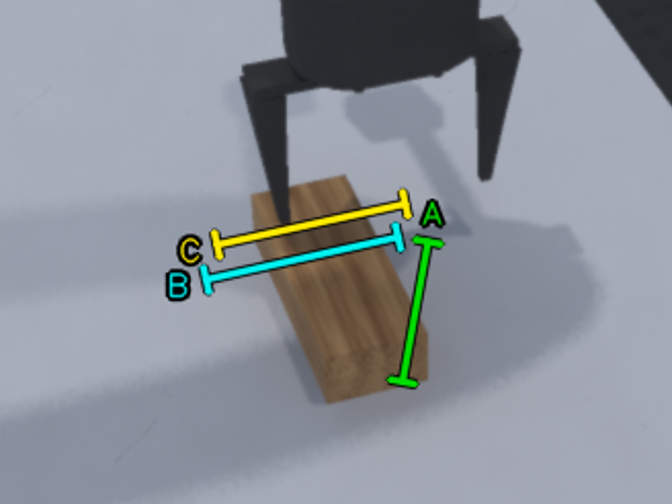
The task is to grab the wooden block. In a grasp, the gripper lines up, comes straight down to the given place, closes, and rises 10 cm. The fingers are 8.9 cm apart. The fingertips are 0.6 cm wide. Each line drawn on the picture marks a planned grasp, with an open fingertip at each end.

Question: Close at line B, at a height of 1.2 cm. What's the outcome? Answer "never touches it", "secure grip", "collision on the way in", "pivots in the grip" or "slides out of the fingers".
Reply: secure grip
